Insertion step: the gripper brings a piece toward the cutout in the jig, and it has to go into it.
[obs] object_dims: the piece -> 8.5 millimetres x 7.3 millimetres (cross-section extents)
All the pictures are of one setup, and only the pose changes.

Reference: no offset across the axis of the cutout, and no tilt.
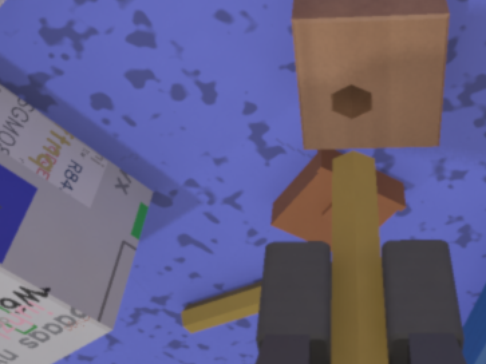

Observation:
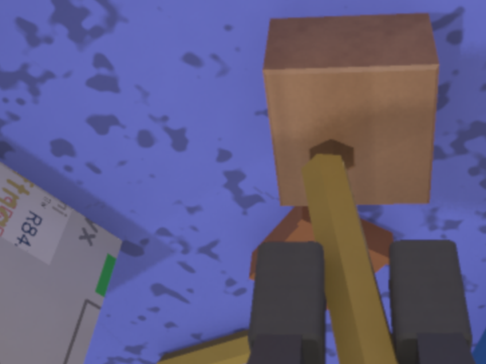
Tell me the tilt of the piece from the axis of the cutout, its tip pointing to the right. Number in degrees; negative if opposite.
-10

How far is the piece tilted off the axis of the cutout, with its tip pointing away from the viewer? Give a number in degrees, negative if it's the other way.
1

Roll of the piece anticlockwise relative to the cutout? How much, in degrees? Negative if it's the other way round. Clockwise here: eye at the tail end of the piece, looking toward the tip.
14

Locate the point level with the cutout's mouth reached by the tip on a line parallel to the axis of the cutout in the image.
[324, 161]

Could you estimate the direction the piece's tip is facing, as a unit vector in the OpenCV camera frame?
[-0.14, -0.60, 0.79]

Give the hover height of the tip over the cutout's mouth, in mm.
2.2

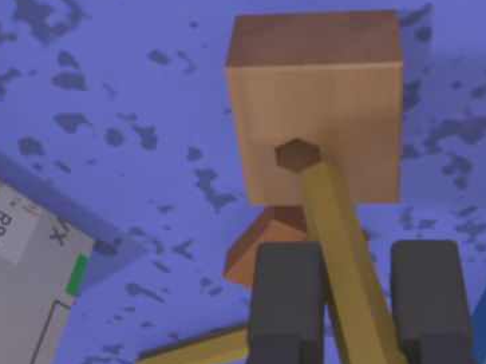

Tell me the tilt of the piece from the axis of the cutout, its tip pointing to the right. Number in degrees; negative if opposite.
-11

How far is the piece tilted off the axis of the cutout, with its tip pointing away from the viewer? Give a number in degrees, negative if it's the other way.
7

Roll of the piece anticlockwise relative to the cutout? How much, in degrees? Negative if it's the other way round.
-13

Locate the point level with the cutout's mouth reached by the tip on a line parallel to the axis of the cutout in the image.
[320, 175]

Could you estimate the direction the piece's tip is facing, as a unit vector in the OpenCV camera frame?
[-0.16, -0.51, 0.84]

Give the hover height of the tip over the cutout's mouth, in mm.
1.1

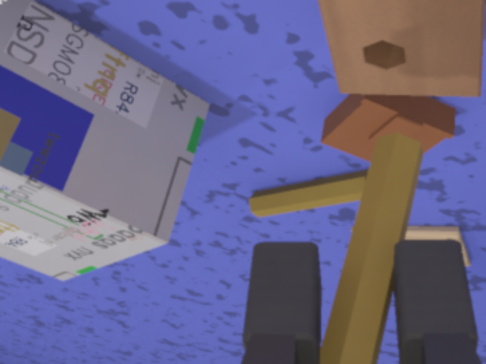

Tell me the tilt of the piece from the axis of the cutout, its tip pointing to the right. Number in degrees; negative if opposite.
7

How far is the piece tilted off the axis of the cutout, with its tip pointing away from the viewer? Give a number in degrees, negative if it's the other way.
-1

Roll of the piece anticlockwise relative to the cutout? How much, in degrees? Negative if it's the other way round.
3

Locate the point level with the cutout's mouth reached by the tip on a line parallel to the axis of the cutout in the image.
[409, 53]

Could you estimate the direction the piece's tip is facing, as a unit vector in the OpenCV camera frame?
[0.28, -0.80, 0.53]

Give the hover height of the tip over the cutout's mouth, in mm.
20.0

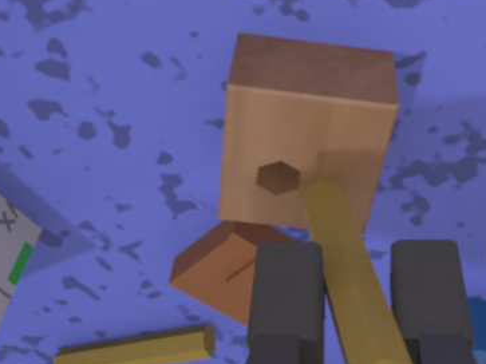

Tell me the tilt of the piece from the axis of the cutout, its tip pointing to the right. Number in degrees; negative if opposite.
-9

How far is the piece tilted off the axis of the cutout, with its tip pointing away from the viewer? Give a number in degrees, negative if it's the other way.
17

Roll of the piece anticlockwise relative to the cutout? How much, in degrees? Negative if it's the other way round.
13

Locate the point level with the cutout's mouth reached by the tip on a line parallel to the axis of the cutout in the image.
[322, 192]

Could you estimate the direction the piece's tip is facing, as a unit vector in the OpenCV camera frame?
[-0.15, -0.35, 0.93]

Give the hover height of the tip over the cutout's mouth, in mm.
1.4

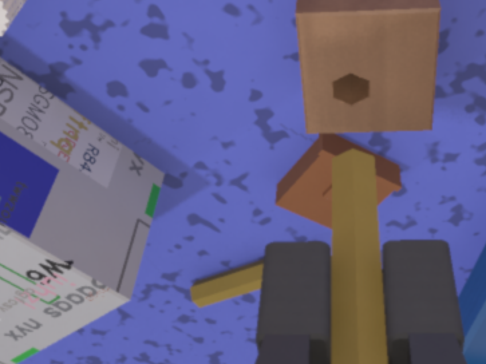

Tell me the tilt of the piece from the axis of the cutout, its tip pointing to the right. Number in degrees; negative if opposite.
0

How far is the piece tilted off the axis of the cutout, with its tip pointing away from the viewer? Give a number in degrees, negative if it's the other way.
0

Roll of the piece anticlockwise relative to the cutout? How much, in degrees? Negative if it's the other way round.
2

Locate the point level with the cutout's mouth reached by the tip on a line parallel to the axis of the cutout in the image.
[350, 69]

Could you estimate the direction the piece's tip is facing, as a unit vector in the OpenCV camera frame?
[0.03, -0.63, 0.78]

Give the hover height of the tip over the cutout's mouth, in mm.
27.8

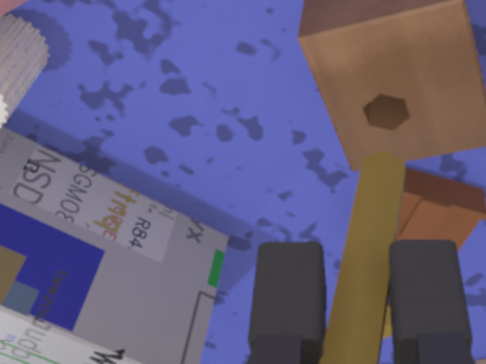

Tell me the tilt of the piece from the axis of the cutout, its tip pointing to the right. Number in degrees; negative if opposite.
8

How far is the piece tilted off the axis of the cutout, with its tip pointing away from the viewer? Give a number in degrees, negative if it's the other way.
-1

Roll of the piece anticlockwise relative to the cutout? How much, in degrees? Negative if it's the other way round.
-15

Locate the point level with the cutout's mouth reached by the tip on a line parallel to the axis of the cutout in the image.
[383, 133]

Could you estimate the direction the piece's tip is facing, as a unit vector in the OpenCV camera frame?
[0.21, -0.61, 0.76]

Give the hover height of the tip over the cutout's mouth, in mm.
9.3

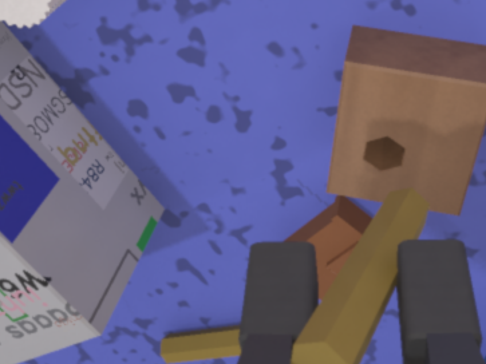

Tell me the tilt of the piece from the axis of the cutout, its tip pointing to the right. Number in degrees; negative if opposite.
13

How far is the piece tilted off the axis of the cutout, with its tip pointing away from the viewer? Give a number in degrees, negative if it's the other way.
13

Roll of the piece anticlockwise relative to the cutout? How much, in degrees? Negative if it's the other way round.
1

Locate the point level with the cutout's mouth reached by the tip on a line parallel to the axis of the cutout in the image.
[409, 154]

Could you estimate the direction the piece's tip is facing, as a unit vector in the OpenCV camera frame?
[0.37, -0.28, 0.89]

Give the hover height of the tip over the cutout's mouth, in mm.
16.1
